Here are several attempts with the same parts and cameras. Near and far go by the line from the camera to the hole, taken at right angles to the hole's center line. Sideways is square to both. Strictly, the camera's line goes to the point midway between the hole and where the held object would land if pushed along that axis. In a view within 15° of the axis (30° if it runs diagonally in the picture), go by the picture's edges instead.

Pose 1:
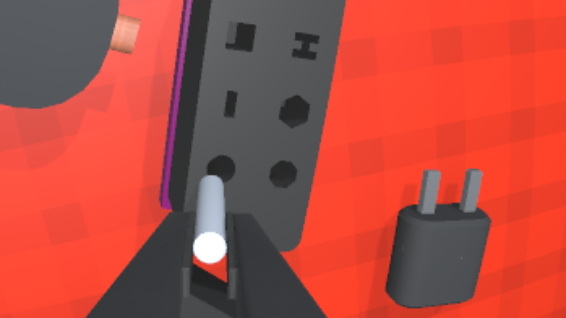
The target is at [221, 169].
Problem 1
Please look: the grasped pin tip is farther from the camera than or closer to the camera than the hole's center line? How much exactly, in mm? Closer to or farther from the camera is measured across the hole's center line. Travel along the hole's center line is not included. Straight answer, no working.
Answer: farther, 2.0 mm
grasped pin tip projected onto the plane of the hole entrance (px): [209, 183]

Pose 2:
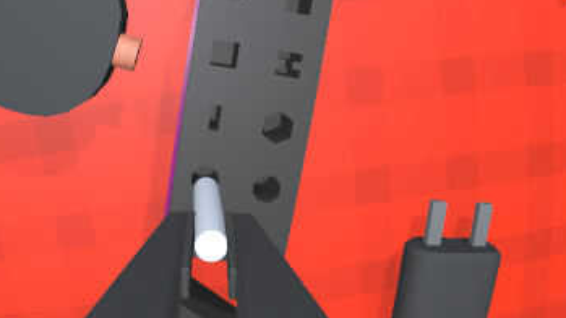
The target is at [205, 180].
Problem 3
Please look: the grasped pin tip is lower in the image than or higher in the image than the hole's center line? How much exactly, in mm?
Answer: higher, 0.1 mm
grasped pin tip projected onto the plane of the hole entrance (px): [205, 179]

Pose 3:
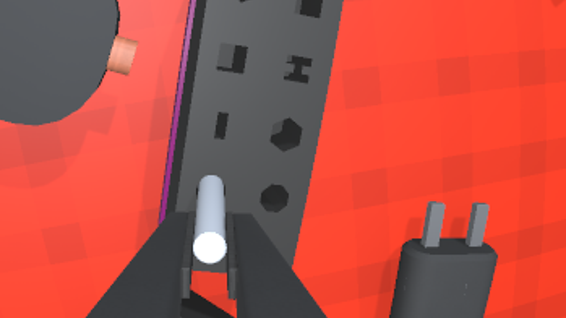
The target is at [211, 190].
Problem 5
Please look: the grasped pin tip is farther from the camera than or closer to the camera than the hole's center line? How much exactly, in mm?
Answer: closer, 1.7 mm
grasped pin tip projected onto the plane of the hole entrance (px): [210, 185]

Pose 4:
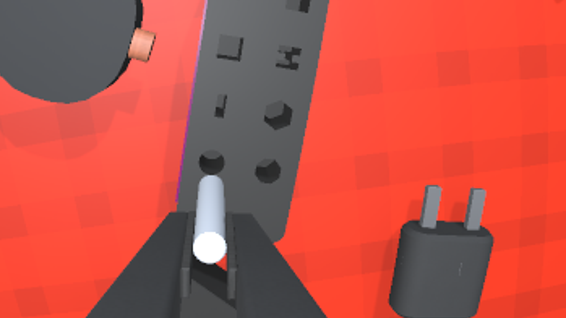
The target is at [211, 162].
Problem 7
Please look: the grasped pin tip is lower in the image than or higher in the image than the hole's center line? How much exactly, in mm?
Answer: 0.0 mm
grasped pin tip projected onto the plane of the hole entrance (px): [211, 162]

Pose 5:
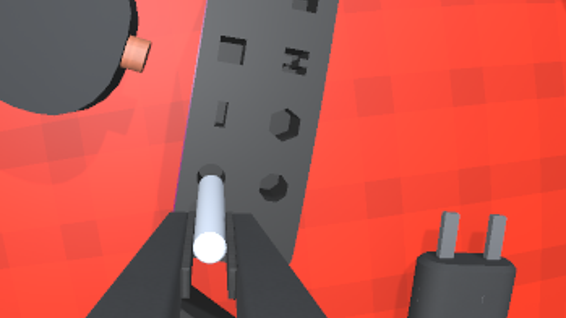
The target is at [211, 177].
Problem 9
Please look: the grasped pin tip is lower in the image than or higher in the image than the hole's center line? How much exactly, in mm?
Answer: lower, 1.3 mm
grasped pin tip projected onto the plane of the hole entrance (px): [211, 182]

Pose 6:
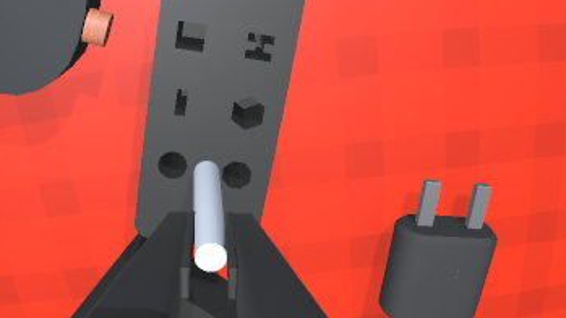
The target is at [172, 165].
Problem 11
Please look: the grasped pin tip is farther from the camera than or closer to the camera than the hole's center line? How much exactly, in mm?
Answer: closer, 2.6 mm
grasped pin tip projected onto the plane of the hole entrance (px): [207, 164]

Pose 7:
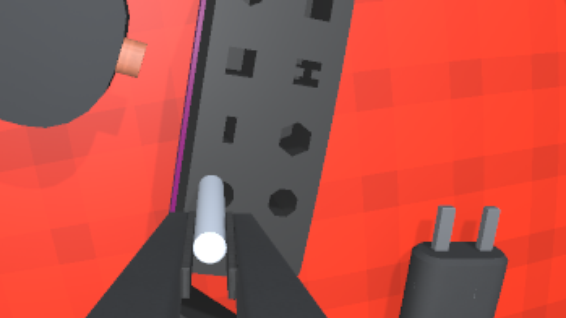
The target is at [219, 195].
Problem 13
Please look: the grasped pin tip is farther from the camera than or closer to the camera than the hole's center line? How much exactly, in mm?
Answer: closer, 3.4 mm
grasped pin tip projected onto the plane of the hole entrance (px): [211, 186]

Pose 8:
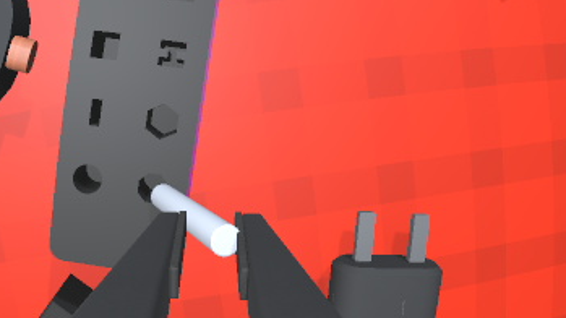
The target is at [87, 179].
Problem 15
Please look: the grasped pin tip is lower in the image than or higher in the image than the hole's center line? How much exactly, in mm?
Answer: lower, 5.1 mm
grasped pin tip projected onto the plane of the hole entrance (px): [162, 195]
